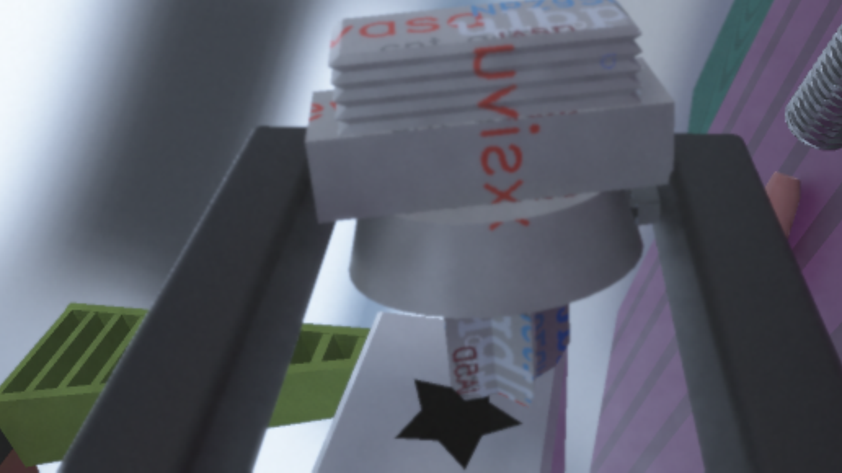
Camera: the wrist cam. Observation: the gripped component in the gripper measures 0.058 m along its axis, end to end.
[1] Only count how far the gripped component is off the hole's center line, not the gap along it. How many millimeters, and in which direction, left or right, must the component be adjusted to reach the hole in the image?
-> 8 mm, left
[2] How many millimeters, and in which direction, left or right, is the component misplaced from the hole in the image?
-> 8 mm, right
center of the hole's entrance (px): [456, 414]
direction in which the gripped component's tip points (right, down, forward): [0.08, 0.92, 0.40]
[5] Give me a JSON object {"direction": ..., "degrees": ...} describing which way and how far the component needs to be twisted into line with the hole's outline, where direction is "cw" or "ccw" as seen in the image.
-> {"direction": "cw", "degrees": 17}
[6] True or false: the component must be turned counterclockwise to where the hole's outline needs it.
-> False
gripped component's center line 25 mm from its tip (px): [494, 236]
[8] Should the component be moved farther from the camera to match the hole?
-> Yes
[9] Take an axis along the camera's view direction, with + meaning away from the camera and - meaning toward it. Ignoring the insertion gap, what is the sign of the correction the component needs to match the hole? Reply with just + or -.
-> +
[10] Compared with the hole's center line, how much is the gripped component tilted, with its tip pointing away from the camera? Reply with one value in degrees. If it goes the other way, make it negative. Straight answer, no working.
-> -1
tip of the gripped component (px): [504, 372]
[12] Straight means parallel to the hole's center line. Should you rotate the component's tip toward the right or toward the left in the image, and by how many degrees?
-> Toward the left, 2°
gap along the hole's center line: 10 mm
